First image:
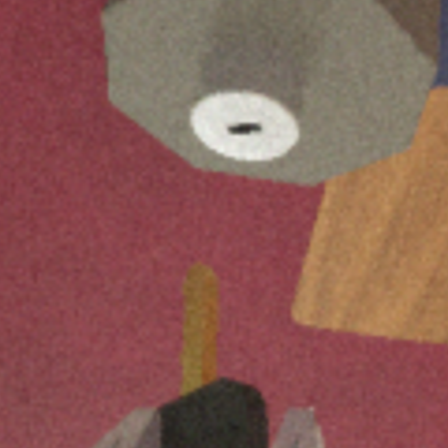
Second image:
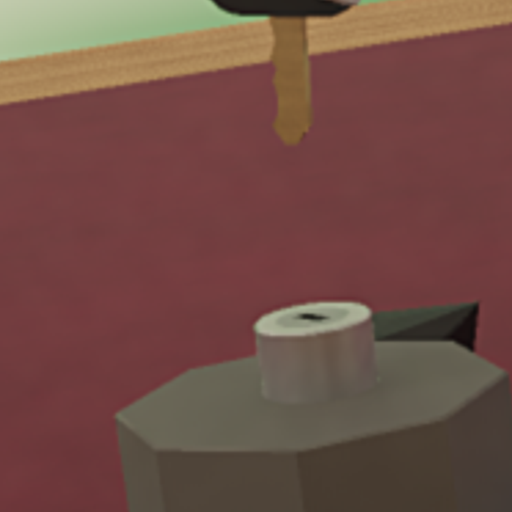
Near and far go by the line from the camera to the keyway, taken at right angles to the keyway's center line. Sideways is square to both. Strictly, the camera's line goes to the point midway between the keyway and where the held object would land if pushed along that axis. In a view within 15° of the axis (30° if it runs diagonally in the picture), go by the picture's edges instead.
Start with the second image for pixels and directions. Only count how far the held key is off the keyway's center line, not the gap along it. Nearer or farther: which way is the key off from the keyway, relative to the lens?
Farther

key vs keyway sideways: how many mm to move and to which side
1 mm, left

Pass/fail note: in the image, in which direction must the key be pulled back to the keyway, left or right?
Left

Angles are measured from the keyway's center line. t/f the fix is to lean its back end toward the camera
false

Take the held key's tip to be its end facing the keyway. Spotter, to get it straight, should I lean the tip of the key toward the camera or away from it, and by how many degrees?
Toward the camera, 5.3°

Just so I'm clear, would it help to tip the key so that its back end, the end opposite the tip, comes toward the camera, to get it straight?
No

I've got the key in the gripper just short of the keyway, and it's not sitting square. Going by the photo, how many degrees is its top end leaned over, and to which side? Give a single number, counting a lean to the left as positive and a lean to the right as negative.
-3.8°

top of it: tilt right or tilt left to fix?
left
